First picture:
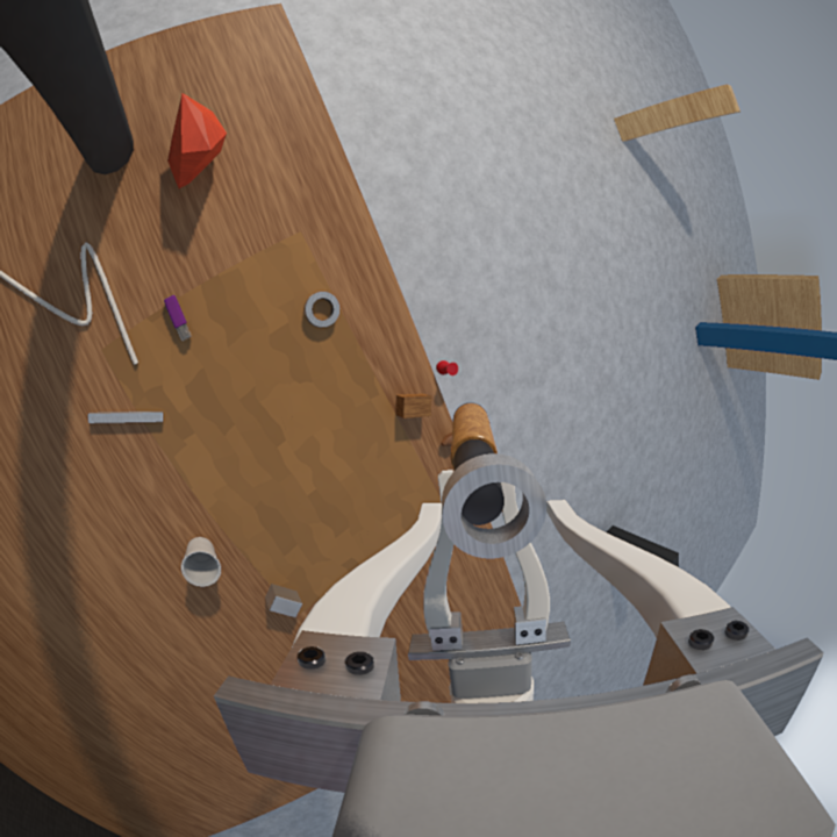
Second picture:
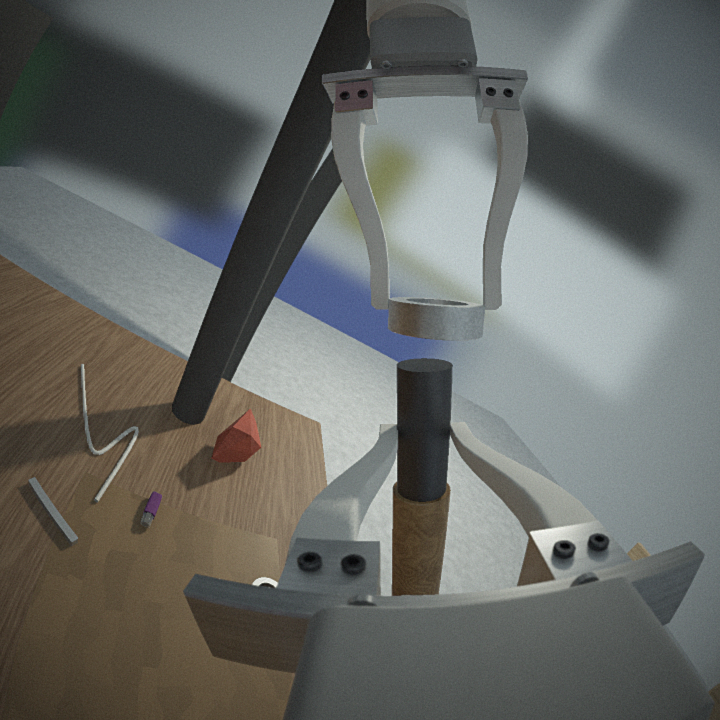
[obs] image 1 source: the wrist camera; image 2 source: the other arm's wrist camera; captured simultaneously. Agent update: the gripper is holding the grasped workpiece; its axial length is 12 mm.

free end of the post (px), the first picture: [478, 502]
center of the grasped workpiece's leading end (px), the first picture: [490, 500]
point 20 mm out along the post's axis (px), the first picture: [480, 523]
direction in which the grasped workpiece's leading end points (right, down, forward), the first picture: [0.01, -0.23, 0.97]
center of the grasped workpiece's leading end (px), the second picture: [435, 331]
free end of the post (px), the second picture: [424, 364]
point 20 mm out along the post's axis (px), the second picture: [424, 314]
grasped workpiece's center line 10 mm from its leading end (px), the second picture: [436, 307]
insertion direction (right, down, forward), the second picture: [0.03, 0.98, 0.22]
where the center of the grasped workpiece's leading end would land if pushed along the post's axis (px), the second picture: [435, 360]
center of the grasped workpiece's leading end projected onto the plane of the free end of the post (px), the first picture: [489, 488]

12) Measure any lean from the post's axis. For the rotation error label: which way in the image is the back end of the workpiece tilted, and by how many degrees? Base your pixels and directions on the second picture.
Right, 4°

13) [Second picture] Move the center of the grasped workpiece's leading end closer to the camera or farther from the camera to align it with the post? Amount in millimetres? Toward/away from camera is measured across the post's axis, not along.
closer, 7 mm

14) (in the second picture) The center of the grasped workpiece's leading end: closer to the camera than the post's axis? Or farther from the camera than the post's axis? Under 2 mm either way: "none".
farther

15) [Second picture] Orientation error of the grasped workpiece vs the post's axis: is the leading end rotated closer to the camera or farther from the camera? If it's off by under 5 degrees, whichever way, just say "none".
none

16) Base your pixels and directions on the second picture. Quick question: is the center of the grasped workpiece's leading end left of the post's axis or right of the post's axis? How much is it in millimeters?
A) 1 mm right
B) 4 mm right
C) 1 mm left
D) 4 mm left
B

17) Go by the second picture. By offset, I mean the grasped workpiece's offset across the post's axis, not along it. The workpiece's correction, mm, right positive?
-4 mm

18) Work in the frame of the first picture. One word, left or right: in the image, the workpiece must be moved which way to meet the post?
left

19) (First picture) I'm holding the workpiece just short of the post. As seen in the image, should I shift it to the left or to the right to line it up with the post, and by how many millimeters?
To the left, 5 mm
